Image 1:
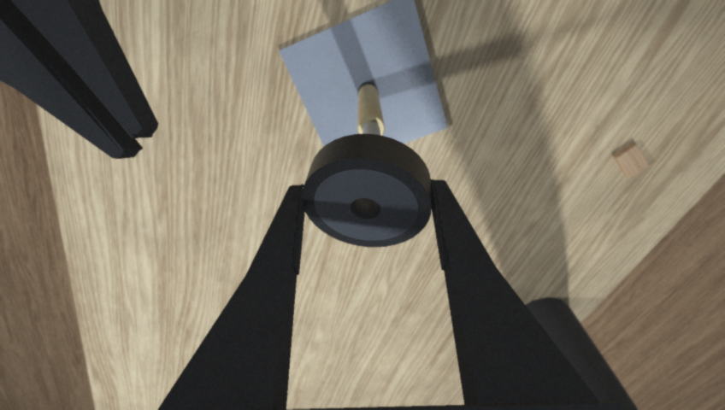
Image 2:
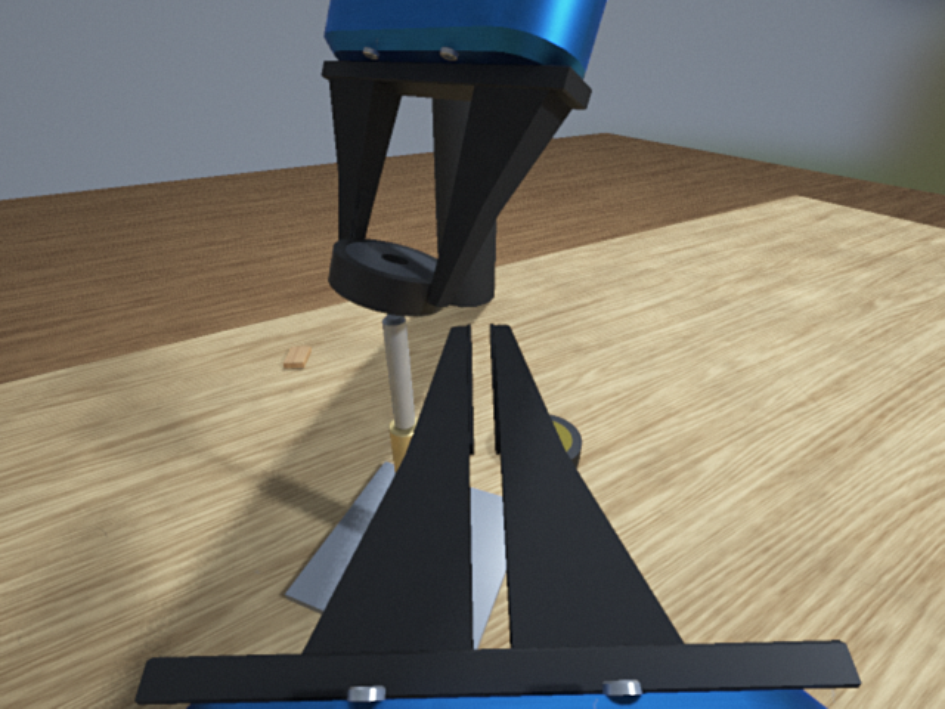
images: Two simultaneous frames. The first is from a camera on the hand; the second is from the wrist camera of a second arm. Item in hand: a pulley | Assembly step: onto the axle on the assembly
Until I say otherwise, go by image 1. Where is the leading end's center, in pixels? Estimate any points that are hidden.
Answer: (369, 182)
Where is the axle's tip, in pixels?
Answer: (374, 175)
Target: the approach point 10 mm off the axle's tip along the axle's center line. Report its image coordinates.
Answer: (376, 187)
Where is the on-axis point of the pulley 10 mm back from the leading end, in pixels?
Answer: (366, 203)
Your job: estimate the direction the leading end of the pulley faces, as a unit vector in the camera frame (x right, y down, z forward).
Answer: [0.12, -0.73, 0.67]
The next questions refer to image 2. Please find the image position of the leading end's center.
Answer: (387, 292)
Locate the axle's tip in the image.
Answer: (393, 316)
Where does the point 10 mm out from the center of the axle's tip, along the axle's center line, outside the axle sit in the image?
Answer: (390, 292)
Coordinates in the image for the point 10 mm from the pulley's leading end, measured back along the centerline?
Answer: (393, 266)
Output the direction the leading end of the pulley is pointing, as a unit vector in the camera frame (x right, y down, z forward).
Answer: [-0.27, 0.86, 0.42]
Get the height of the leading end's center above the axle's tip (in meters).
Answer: 0.0119 m
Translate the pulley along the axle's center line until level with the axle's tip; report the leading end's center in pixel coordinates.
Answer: (390, 321)
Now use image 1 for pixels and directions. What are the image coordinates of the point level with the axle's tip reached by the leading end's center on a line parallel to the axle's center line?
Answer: (368, 168)
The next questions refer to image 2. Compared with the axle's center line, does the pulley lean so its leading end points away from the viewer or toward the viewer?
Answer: toward
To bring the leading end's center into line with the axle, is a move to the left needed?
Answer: no
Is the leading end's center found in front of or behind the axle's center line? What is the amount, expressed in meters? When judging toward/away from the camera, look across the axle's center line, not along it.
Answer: in front, 0.0038 m
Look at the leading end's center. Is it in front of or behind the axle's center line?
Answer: in front
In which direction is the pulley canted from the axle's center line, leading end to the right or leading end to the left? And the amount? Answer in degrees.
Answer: left, 17°
